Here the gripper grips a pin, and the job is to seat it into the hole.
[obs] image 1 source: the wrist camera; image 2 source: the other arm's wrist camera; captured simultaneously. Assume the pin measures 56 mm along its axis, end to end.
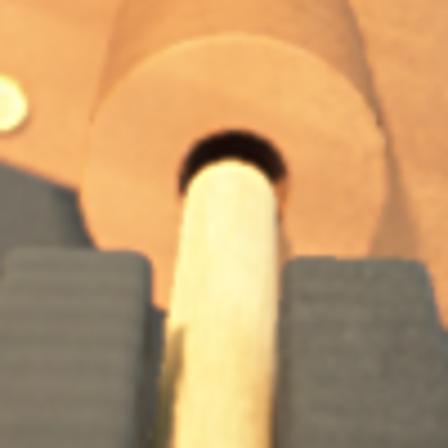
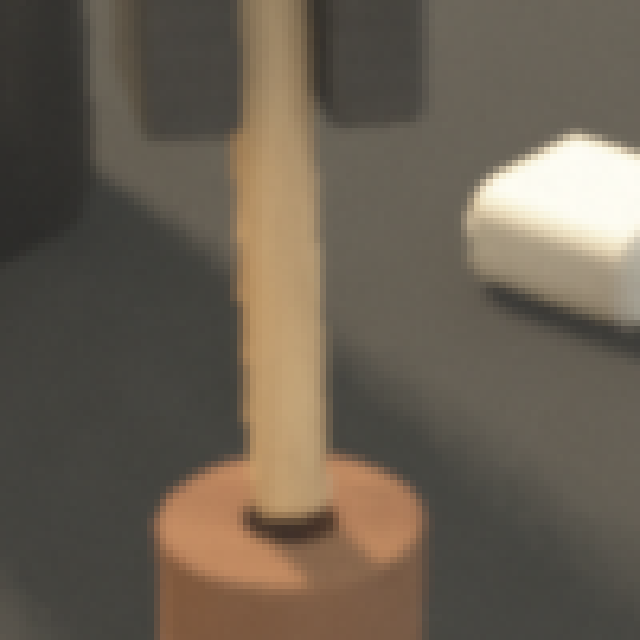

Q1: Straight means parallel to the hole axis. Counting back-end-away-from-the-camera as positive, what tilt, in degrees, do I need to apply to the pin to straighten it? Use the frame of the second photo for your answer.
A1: -3 degrees

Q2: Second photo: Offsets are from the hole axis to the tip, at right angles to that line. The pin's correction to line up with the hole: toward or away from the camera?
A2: Away

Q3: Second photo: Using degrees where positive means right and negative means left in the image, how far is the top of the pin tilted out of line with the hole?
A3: -2°

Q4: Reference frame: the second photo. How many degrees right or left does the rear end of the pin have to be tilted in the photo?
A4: 2° right.
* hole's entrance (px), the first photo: (234,184)
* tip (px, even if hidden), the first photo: (230,204)
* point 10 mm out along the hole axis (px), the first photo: (233,240)
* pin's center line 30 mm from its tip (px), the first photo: (218,375)
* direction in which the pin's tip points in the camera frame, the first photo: [0.03, -0.17, 0.99]
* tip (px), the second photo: (290,505)
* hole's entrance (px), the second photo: (291,517)
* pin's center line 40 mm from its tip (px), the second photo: (268,30)
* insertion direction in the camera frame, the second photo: [-0.05, 0.90, 0.44]
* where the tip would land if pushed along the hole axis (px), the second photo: (291,522)
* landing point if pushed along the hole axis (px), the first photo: (231,195)
